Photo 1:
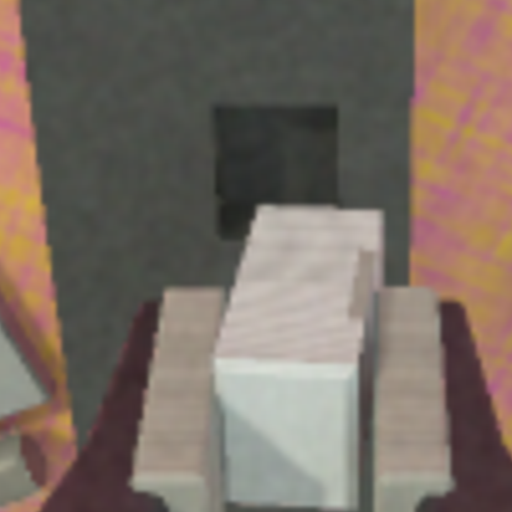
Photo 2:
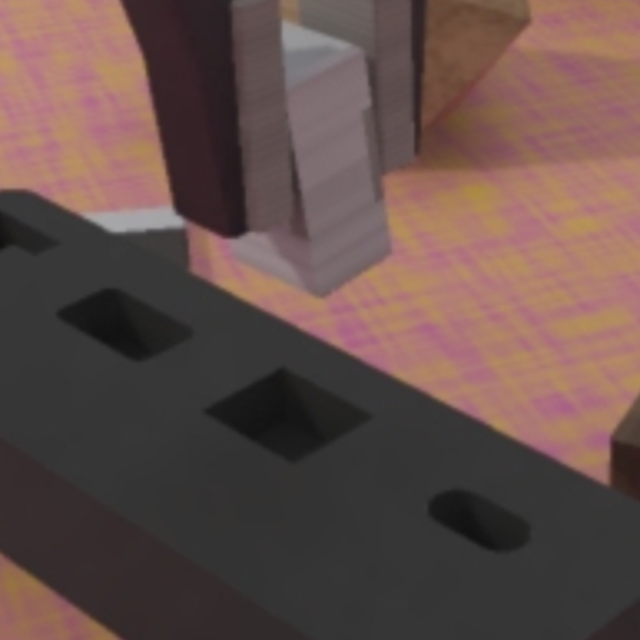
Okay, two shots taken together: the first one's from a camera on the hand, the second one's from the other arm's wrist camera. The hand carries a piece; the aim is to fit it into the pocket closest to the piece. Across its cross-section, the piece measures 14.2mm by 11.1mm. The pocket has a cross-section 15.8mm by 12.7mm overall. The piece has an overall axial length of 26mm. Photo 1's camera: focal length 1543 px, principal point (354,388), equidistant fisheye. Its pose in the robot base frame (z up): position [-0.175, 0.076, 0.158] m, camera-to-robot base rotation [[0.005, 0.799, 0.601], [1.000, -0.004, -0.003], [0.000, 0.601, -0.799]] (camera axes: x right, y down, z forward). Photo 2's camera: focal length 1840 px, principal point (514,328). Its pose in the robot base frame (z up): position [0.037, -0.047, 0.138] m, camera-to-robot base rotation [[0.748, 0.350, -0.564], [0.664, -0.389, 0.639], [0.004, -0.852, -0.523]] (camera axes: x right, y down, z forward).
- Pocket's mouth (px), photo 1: (276,173)
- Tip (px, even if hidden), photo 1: (322,271)
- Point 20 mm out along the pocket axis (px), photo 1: (267,279)
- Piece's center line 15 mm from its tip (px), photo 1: (302,361)
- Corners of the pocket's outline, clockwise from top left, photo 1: (211,105), (338,104), (339,239), (219,239)
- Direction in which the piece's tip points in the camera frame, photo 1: [0.09, -0.57, 0.82]
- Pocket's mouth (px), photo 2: (287,413)
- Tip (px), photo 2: (313,262)
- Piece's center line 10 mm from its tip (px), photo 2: (300,184)
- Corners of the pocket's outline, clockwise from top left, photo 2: (200,411), (282,366), (375,416), (293,464)
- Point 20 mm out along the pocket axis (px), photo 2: (276,262)
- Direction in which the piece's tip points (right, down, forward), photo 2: [0.08, 0.83, 0.56]
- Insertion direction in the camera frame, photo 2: [0.00, 0.85, 0.52]
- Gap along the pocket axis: 18.1 mm
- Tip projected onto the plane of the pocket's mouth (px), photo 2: (321,397)
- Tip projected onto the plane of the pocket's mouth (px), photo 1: (325,176)

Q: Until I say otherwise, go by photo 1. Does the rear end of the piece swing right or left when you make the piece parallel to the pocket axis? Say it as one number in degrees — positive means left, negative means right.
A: -5

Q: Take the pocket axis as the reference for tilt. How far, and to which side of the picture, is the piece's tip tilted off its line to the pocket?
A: 5° to the right

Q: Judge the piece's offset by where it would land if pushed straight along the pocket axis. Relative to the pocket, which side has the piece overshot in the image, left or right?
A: Right

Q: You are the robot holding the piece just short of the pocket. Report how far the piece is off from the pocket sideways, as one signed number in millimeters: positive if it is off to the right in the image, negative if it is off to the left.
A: +5.0 mm
